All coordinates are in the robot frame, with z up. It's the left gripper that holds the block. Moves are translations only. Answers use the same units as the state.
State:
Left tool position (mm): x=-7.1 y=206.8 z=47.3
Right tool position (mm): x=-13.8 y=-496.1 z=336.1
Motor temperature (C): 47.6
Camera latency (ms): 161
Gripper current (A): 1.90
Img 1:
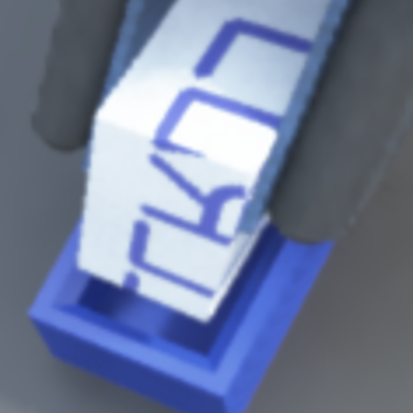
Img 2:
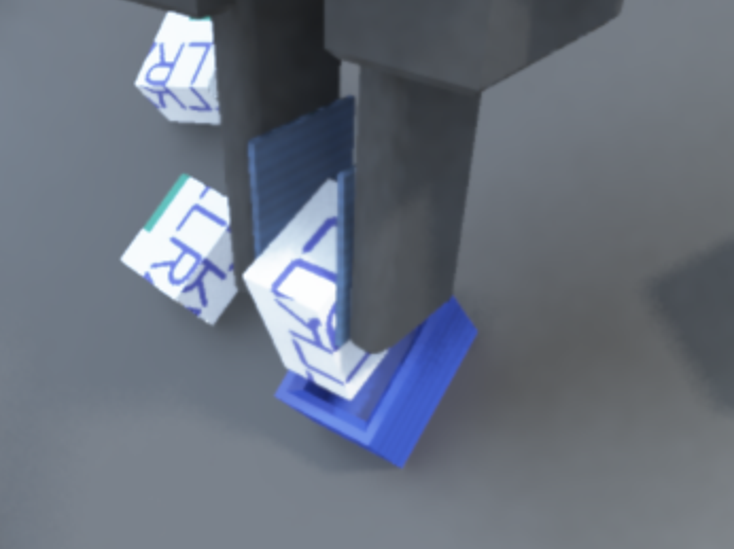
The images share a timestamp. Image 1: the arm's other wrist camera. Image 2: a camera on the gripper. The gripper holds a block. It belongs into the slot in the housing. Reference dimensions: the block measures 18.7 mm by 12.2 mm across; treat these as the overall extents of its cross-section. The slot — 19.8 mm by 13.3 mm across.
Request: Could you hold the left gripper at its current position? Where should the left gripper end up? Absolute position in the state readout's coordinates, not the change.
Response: x=-7.1 y=206.8 z=47.3
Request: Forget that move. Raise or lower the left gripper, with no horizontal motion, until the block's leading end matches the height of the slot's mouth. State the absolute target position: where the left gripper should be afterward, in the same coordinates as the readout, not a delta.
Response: x=-7.1 y=206.8 z=44.0
